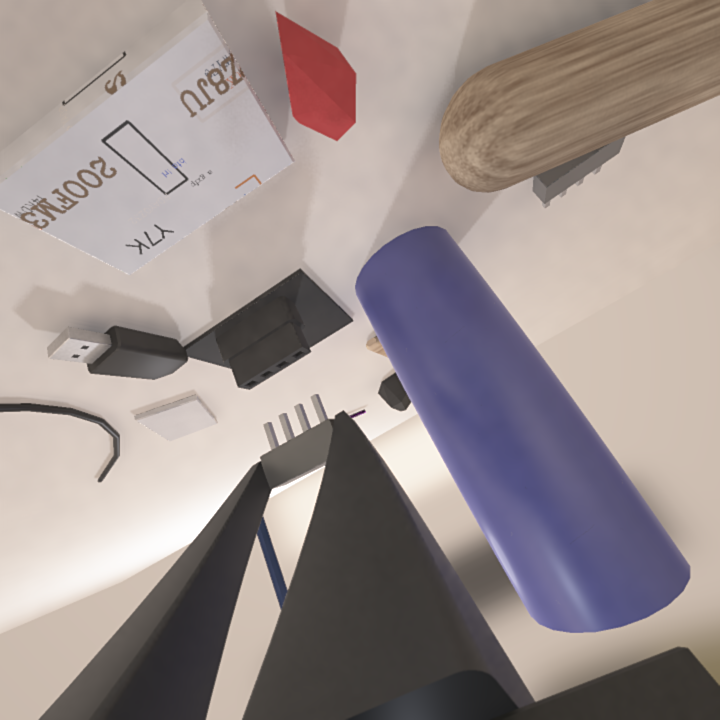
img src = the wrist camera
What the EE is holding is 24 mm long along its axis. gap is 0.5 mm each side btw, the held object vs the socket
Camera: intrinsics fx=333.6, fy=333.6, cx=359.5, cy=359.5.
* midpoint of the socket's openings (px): (274, 369)
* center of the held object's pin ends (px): (290, 409)
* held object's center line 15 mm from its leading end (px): (303, 446)
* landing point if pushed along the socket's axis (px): (273, 367)
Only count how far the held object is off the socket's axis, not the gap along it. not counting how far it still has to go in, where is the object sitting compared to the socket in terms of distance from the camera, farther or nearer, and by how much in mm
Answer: nearer, 2.4 mm
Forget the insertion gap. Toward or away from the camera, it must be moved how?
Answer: Away from the camera
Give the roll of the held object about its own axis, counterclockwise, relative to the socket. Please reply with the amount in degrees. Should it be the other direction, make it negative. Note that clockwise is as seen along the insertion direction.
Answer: 7.6
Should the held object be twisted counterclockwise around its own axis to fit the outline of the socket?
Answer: no
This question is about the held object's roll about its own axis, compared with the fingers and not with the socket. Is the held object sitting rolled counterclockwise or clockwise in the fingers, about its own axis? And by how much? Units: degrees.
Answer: 7.6° counterclockwise
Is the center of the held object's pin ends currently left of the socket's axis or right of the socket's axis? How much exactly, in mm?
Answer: 0.2 mm left
